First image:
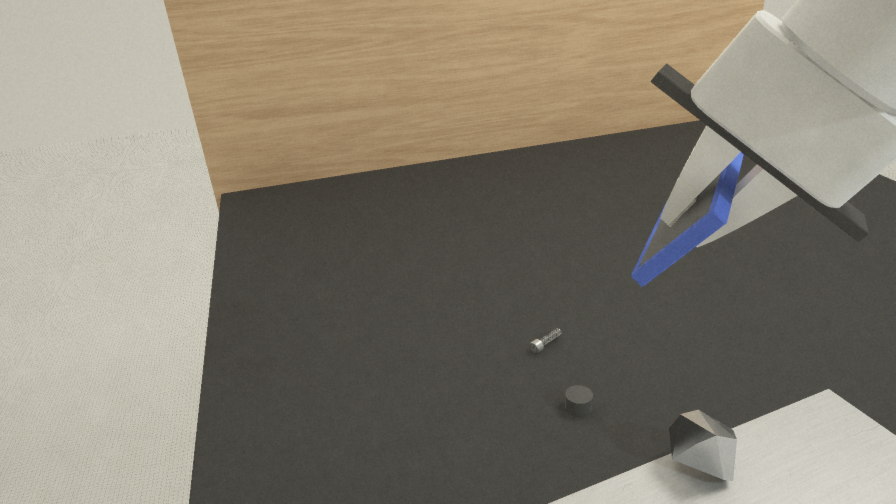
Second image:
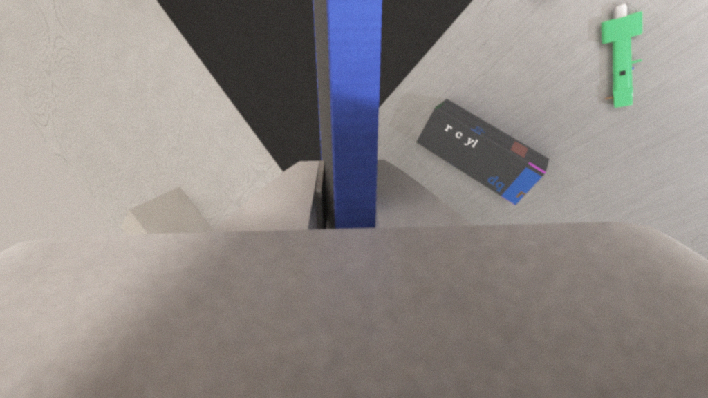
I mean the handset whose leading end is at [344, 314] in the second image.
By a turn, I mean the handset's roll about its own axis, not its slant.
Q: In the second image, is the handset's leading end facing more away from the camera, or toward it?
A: Away
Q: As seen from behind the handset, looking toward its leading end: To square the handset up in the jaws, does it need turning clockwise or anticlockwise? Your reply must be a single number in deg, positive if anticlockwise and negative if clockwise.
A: -6.4
